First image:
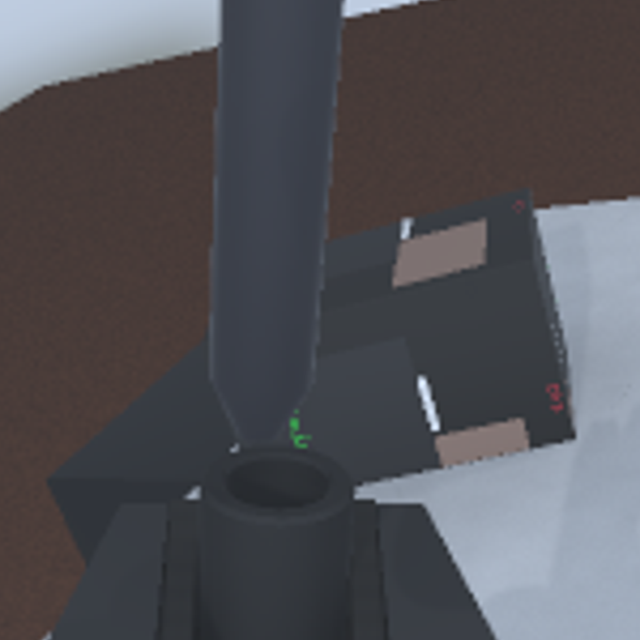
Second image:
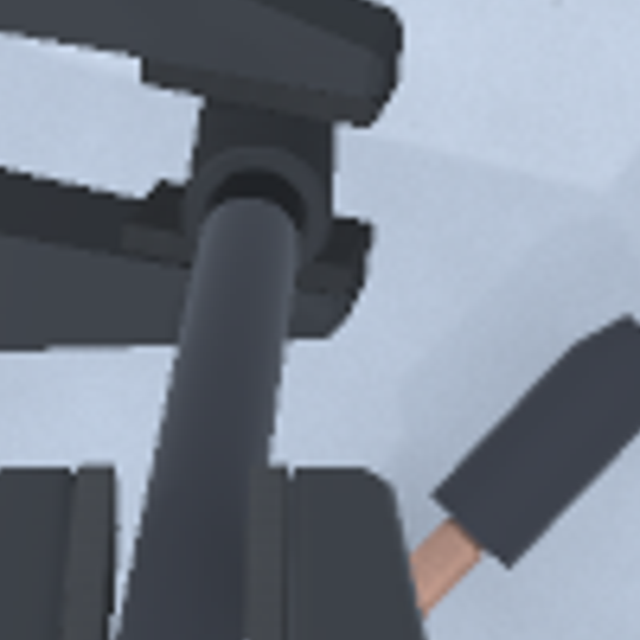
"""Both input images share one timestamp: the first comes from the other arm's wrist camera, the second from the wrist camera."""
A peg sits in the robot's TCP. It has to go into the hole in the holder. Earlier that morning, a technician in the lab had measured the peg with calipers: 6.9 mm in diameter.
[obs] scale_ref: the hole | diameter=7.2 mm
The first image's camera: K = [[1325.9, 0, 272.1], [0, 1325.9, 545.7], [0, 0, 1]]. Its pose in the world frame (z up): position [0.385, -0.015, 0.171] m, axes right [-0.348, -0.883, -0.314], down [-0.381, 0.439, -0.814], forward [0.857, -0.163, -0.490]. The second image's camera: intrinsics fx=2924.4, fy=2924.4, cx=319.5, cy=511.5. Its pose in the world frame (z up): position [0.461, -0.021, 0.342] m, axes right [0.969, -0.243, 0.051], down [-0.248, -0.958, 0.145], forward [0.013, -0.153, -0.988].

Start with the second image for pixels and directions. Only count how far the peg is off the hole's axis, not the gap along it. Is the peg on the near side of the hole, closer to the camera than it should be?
Yes

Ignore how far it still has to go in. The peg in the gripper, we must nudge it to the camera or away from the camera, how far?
Away from the camera, 1 mm.

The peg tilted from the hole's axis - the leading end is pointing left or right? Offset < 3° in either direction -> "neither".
neither

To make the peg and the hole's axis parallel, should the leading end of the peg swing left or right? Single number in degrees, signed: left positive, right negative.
1

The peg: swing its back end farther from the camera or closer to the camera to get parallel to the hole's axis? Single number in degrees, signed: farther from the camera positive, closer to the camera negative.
-2

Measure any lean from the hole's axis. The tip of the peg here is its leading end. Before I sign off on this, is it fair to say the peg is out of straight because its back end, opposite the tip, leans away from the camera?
Yes

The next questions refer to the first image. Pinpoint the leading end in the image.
[258, 431]

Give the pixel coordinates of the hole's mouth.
[277, 479]

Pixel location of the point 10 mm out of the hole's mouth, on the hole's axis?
[281, 345]

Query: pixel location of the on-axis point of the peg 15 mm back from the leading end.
[270, 215]

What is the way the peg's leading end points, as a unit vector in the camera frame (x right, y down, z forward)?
[-0.06, 0.83, 0.56]

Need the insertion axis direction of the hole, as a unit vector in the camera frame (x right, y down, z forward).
[-0.03, 0.84, 0.54]

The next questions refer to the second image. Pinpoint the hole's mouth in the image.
[256, 218]

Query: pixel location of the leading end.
[253, 219]

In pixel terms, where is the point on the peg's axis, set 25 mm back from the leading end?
[225, 378]

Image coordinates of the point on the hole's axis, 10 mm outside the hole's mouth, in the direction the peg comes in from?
[250, 273]

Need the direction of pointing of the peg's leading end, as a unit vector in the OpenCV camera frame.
[0.05, -0.49, 0.87]

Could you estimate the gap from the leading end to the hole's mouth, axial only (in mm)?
4

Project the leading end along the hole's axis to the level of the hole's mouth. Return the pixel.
[255, 199]

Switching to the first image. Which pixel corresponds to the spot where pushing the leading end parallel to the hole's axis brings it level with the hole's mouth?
[256, 480]

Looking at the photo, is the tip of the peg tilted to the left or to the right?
To the left.

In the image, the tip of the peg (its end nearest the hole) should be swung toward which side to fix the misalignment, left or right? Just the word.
right
